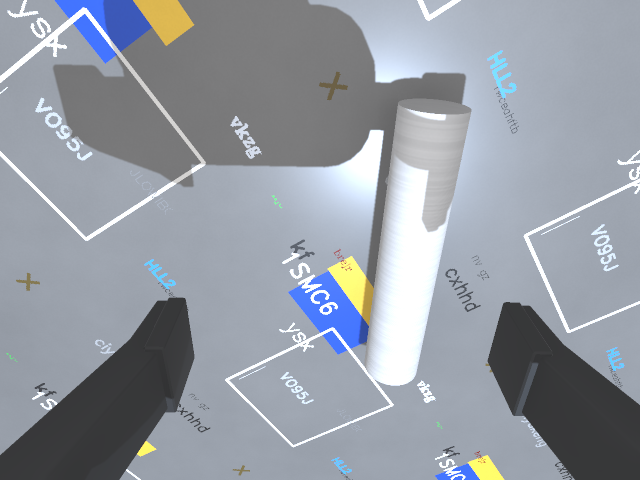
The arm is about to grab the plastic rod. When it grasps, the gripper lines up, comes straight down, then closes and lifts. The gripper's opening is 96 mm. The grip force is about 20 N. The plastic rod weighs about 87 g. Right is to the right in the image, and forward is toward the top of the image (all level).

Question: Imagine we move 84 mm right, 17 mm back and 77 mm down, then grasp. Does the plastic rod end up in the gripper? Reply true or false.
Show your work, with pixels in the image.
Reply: Open fingertips: (407, 251) and (603, 254)
Their height above the table: 14 mm
Way in: a finger hits the plastic rod at (409, 289).
Answer: false

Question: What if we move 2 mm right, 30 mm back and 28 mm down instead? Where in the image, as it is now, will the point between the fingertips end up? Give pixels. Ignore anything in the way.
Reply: (341, 342)

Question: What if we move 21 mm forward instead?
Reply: (345, 276)
